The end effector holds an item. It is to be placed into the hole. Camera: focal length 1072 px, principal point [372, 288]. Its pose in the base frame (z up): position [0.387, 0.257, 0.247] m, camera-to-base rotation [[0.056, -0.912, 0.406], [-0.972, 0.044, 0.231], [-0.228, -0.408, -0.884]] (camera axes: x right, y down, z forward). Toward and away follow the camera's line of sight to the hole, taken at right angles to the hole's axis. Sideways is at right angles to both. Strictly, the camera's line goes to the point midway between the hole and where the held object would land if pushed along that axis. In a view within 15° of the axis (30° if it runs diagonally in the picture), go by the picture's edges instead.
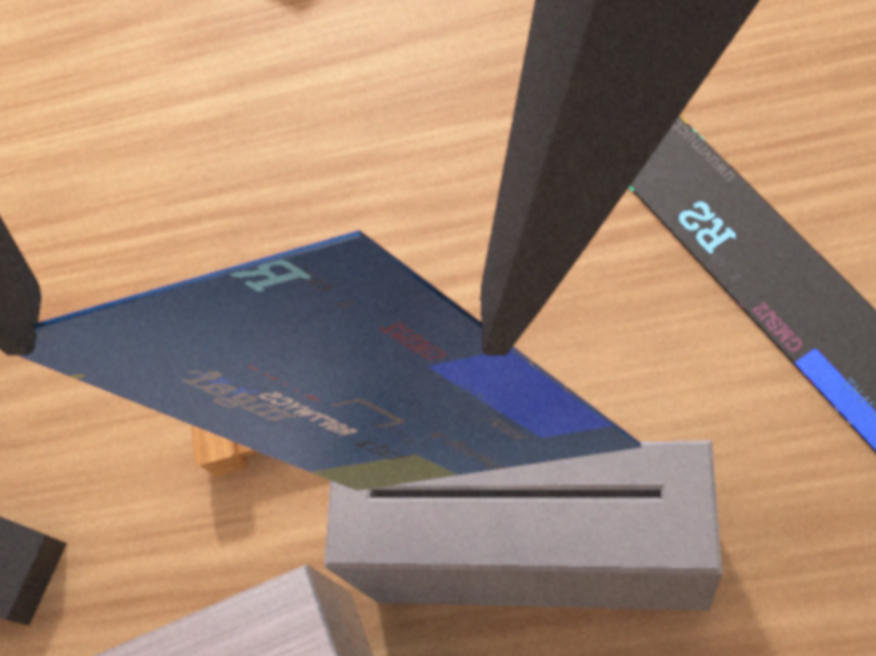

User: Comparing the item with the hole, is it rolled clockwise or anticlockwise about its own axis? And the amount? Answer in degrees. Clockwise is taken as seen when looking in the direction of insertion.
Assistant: 3° anticlockwise
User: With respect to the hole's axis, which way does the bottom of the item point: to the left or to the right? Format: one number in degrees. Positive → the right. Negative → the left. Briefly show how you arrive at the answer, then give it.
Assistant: Bottom at [489, 468]
50 mm back along its center line: [330, 385]
If it were straight, that would be at [439, 369]
The difference has a component of 106.9 px to the left
At about 7.44 px/mm, that's 106.9 / 7.44 = 14.4 mm
Its top leans asin(14.4 / 50) = 17° that way, so its bottom points to the right
Answer: 17
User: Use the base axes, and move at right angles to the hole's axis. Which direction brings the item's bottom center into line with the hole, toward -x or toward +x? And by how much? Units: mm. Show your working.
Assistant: Move to the right ≈ 1.5 mm, along [0.44, -0.90, 0.00]
Move further from the camera ≈ -0.3 mm, along [0.90, 0.44, 0.00]
x: 1.5 × 0.44 + -0.3 × 0.9 = 0.4 mm
Answer: 0.4 mm +x
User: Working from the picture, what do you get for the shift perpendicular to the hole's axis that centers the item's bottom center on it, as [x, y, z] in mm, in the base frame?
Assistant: [0.3, -1.5, 0.0]
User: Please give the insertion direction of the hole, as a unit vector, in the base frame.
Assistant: [0.00, 0.00, -1.00]
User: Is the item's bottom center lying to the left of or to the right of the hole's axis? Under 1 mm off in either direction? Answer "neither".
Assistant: left
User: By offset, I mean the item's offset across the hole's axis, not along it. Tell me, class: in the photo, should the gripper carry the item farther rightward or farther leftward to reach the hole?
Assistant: It should carry it farther rightward.
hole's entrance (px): [510, 493]
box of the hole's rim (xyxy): [372, 488, 658, 497]
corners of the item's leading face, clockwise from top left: [363, 485], [632, 443], [633, 449], [363, 490]
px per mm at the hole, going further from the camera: 5.3
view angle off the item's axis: 29°
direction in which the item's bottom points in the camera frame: [0.52, 0.36, 0.78]
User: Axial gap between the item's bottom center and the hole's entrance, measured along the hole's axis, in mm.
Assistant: Can't tell exactly when looking along the axis: roughly 13 to 35 mm. A side view would settle it.
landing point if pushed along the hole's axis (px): [503, 494]
